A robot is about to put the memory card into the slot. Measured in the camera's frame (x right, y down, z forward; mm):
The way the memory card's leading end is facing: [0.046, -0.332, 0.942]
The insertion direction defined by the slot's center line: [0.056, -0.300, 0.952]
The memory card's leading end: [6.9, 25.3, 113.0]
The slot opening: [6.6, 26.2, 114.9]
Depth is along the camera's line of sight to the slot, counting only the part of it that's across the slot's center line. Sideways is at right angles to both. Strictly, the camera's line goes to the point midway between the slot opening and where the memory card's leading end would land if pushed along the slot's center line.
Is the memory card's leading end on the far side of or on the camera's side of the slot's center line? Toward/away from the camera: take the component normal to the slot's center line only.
Camera's side
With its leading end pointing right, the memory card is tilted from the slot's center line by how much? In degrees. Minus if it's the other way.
-1
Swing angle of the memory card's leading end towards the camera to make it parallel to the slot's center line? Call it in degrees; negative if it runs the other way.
-2
